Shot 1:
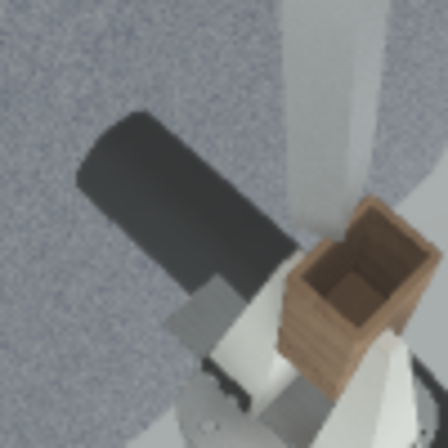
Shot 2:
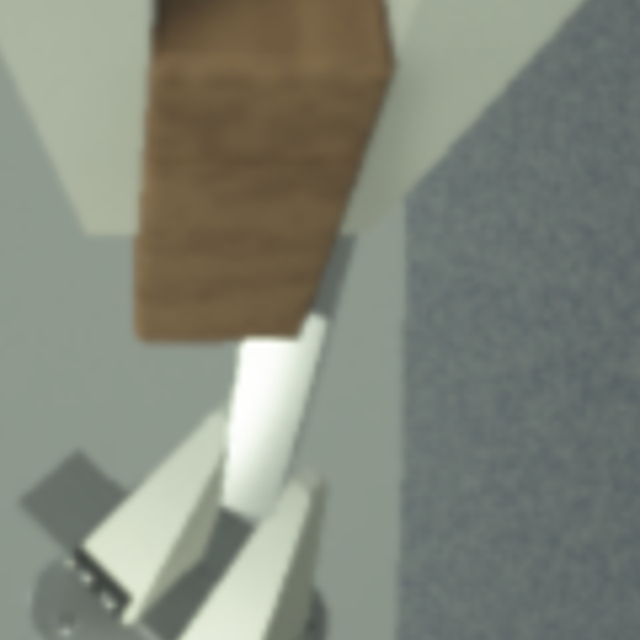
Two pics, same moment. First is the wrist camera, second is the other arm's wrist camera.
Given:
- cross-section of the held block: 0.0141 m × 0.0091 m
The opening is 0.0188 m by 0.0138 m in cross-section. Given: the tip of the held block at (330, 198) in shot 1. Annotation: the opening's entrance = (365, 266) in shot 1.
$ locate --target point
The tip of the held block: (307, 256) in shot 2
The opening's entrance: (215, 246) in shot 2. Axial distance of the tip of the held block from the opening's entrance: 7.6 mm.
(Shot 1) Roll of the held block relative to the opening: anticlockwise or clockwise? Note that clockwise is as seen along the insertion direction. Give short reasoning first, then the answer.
Across its tip, its midline runs from (305, 189) to (355, 207)
Matched to the opening, that would run from (310, 181) to (350, 215)
So it's rolled about 22° anticlockwise
Final answer: Anticlockwise
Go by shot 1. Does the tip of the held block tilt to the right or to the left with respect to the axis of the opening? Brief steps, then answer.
Tip at (330, 198)
50 mm back along its center line: (336, 51)
If it were straight, that would be at (359, 51)
The difference has a component of 21.5 px to the left
At about 7.73 px/mm, that's 21.5 / 7.73 = 2.8 mm
Its back end leans asin(2.8 / 50) = 3° that way, so its tip points to the right
Final answer: Right
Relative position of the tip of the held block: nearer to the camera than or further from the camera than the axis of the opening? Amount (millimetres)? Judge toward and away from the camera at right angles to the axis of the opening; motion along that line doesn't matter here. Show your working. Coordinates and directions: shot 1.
Shot 1: tip at (330, 198), opening at (365, 266)
Shot 2: tip at (307, 256), opening at (215, 246)
Let g be the gap along the axis, d the offset away from shot 1's camera, and s the offset to the right in shot 1
s ≈ -8.9 mm
In shot 1 it looks 9.1 mm out along the axis: 0.34 g + 0.94 d + 0.07 s = 9.1
In shot 2 it looks -0.7 mm out along the axis: 0.45 g - 0.85 d - 0.27 s = -0.7
Solving: g = 7.5 mm, d = 7.6 mm
Final answer: Further, 7.6 mm
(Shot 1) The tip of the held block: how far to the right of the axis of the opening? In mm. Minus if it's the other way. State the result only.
-8.9
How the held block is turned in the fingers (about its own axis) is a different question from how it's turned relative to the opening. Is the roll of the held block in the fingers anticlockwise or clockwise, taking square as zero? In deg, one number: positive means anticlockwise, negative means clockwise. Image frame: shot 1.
-24
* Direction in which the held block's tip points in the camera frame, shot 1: [0.07, 0.58, 0.81]
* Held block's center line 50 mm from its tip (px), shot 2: (274, 412)
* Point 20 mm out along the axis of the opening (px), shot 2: (202, 318)
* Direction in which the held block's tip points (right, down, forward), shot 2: [-0.04, -0.52, -0.85]
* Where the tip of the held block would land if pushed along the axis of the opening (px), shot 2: (317, 226)
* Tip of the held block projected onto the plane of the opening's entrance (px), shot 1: (326, 214)
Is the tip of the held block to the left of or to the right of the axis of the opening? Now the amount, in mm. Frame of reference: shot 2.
Right, 10.3 mm
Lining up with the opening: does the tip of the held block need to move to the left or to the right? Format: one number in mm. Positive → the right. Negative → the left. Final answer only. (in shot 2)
-10.3
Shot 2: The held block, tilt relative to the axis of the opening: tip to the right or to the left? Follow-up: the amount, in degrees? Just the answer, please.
Left, 3 degrees
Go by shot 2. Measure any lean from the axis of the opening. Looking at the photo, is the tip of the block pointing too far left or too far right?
It's pointing too far left.
